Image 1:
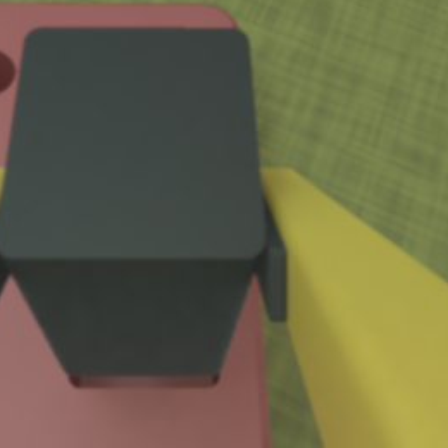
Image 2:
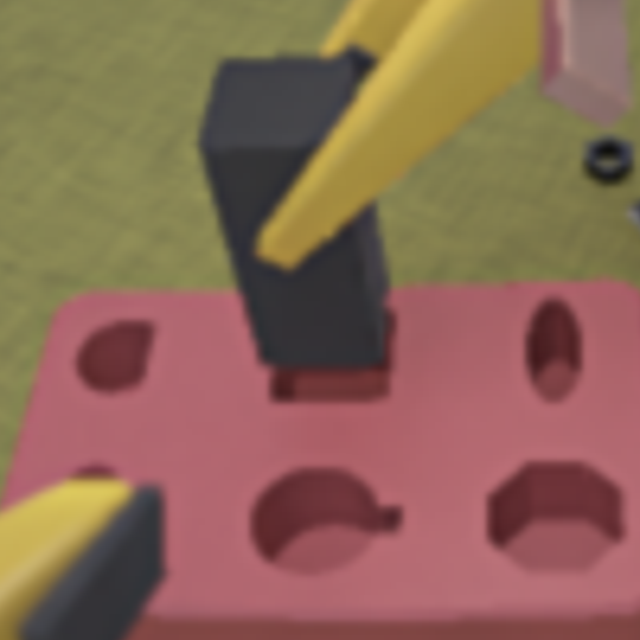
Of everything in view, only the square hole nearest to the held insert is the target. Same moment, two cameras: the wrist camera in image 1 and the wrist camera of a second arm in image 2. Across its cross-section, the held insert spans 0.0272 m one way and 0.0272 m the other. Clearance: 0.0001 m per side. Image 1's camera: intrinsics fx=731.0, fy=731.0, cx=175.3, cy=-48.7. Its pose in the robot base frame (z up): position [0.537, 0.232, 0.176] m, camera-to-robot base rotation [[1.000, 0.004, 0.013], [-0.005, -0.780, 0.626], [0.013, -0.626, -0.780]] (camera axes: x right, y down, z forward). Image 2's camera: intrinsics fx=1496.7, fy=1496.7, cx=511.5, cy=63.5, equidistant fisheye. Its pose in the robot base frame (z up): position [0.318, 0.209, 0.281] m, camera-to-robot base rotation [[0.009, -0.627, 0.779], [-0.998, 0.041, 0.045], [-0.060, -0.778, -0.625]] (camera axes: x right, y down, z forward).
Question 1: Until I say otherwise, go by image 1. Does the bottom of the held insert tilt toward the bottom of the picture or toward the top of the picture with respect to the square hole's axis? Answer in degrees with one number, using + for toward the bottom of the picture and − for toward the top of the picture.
+1
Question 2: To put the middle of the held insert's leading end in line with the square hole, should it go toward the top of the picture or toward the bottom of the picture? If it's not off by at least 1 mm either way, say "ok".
ok
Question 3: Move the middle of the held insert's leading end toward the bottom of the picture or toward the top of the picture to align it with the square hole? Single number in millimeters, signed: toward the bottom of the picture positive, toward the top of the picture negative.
0.0
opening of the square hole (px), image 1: [145, 305]
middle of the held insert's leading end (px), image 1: [143, 288]
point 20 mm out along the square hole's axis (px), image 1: [143, 275]
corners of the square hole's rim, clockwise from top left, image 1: [78, 231], [214, 231], [220, 388], [66, 388]
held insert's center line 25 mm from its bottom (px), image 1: [141, 242]
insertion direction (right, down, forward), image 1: [-0.01, 0.63, 0.78]
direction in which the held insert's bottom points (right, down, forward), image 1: [-0.02, 0.63, 0.77]
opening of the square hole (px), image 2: [333, 354]
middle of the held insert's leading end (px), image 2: [325, 320]
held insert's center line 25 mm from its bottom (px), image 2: [306, 240]
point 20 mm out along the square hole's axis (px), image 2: [319, 294]
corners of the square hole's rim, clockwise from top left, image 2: [280, 310], [397, 307], [389, 401], [266, 402]
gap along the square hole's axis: 11.9 mm
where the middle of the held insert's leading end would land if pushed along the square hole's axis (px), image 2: [333, 354]
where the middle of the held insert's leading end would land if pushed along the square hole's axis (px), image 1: [145, 305]
